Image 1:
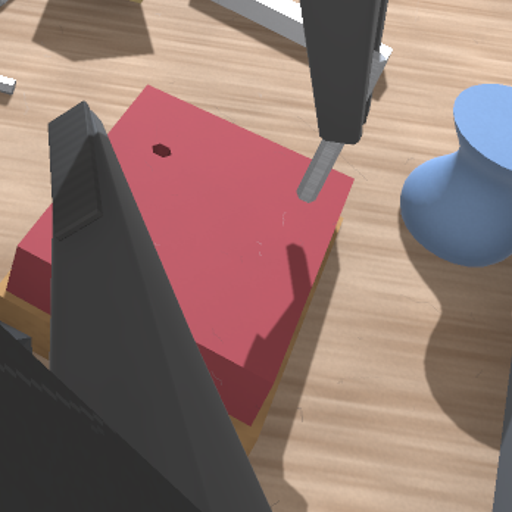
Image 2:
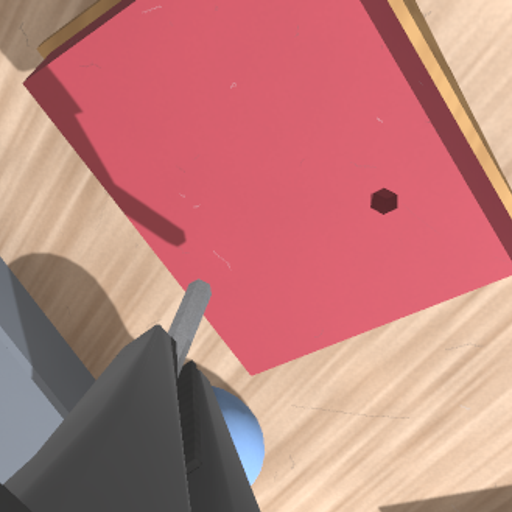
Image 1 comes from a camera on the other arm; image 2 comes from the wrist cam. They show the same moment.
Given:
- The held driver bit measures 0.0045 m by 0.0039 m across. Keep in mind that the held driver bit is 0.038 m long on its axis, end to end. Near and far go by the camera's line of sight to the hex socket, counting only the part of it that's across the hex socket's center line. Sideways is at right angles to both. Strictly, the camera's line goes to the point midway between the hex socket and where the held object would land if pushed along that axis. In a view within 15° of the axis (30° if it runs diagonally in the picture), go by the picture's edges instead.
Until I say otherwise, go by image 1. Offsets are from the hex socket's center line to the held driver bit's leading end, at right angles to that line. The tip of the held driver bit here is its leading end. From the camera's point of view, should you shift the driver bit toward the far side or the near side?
The far side
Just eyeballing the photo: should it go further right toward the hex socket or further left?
It should go further left.
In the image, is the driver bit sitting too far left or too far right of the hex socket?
Right
